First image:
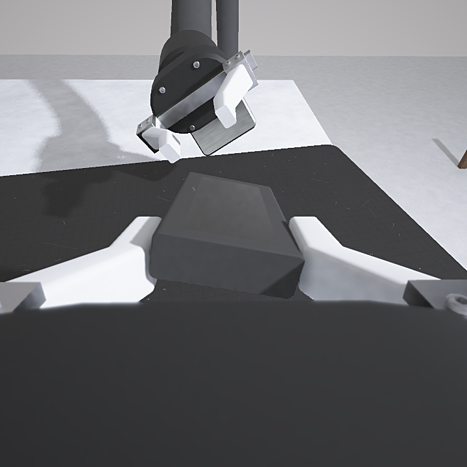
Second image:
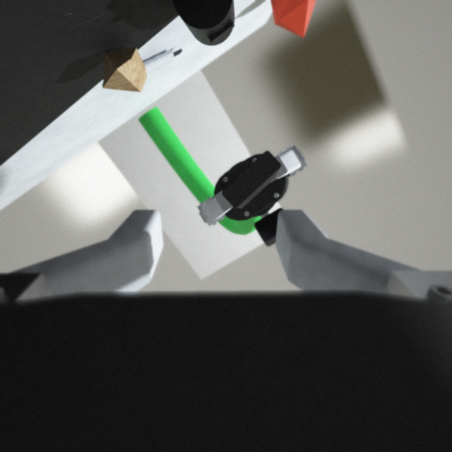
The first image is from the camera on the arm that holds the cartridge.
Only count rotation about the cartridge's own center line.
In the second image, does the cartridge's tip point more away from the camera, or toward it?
toward

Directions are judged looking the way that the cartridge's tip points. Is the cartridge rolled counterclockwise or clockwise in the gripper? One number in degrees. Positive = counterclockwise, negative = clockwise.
-11

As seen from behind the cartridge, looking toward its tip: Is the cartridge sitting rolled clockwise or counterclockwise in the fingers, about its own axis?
clockwise

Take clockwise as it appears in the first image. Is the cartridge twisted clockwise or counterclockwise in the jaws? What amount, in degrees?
11 degrees clockwise

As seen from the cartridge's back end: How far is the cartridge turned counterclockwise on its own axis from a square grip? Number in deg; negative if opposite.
-11

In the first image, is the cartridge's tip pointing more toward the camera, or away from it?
away
